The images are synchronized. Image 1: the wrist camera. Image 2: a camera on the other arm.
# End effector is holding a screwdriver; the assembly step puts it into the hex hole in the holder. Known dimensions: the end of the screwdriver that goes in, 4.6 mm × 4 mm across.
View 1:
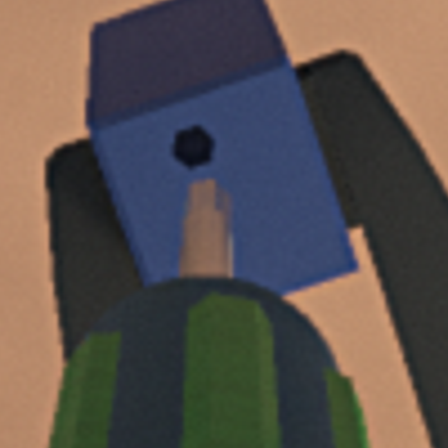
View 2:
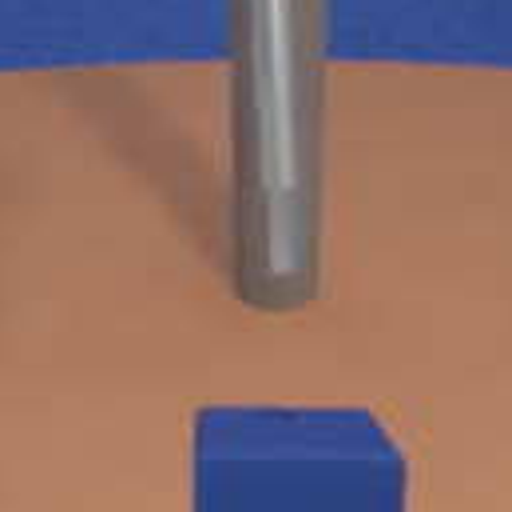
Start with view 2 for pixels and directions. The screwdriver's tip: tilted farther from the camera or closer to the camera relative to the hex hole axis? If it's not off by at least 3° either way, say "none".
none
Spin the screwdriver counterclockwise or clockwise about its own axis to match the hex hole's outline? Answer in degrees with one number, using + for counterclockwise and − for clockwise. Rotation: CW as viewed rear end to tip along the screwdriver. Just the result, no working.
6
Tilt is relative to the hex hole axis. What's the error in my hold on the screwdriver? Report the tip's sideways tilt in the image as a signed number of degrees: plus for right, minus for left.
3°
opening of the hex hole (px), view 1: (193, 147)
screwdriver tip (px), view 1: (206, 199)
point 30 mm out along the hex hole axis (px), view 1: (206, 231)
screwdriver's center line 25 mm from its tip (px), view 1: (205, 287)
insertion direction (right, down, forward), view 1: [0.06, -0.21, 0.97]
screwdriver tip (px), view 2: (282, 275)
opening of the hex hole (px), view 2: (277, 414)
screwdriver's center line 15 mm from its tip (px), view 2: (277, 145)
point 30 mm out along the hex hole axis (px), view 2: (280, 159)
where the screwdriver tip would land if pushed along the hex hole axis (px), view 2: (280, 416)
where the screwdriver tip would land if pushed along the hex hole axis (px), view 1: (199, 155)
